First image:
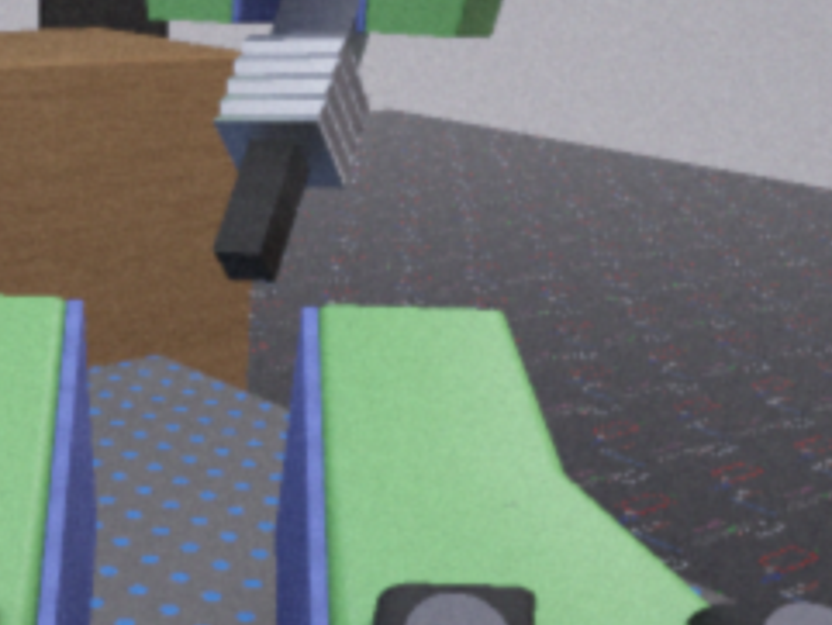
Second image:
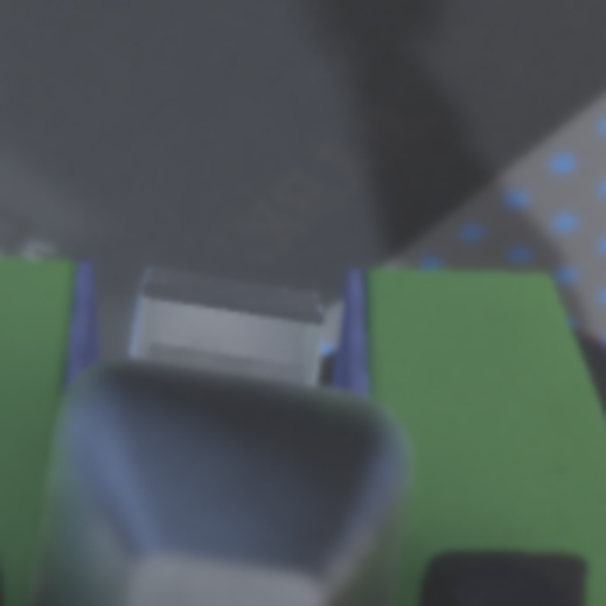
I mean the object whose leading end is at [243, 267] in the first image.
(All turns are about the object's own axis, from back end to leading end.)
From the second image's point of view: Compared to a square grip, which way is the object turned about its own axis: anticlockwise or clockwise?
Clockwise
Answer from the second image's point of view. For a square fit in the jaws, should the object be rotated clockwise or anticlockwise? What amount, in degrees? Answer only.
7.5° anticlockwise
